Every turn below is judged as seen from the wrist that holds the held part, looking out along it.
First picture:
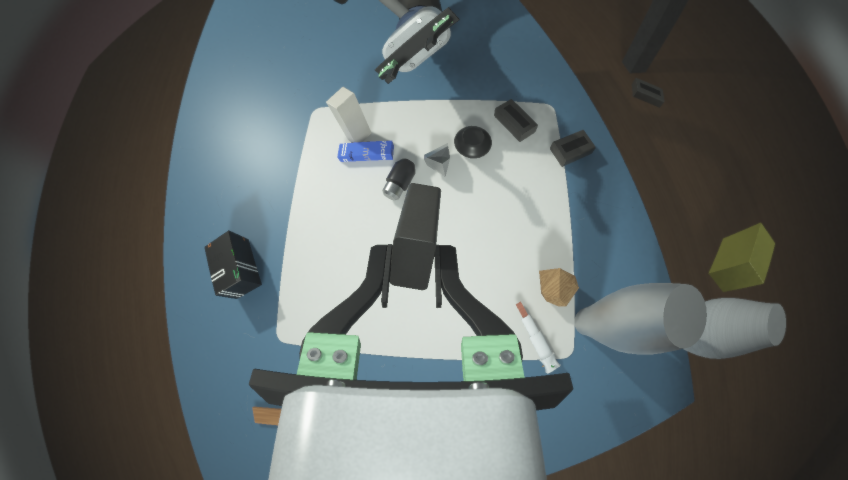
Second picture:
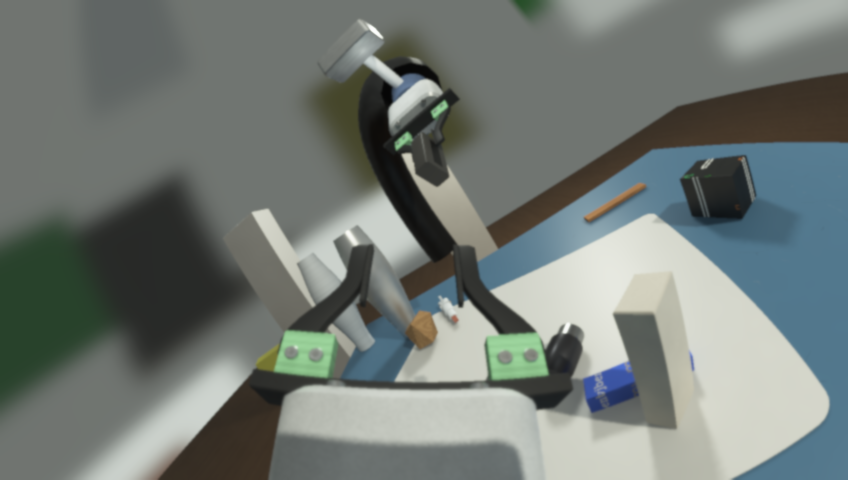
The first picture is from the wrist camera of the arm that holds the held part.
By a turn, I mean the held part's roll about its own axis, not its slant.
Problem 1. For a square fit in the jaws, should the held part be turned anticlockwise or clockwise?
Anticlockwise
